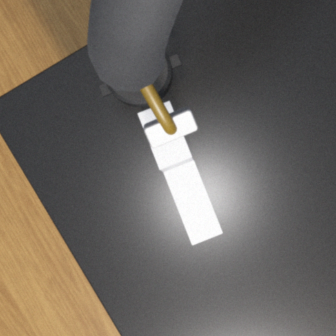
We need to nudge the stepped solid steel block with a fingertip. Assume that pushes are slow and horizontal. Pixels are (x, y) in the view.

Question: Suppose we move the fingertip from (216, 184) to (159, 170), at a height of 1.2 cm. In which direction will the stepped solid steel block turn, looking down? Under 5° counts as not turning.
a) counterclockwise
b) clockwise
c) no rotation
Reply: b
